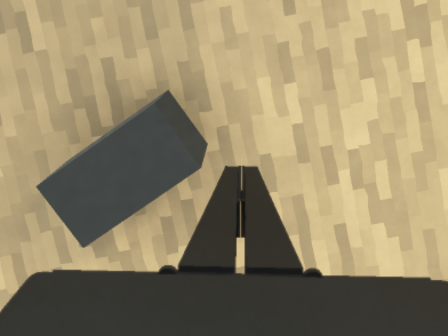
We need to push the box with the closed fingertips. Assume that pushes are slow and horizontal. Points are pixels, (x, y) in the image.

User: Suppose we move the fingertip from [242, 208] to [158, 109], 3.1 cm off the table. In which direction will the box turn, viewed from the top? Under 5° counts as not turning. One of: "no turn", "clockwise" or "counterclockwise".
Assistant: counterclockwise
